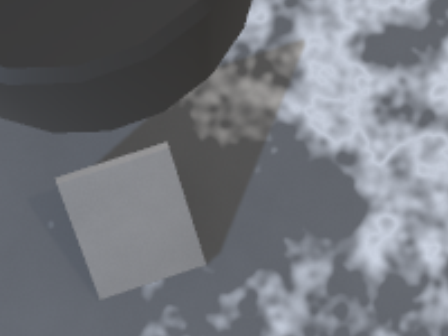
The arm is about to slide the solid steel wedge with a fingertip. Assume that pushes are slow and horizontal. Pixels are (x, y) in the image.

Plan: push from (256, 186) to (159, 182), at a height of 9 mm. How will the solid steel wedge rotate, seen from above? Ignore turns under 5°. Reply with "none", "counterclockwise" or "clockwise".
counterclockwise
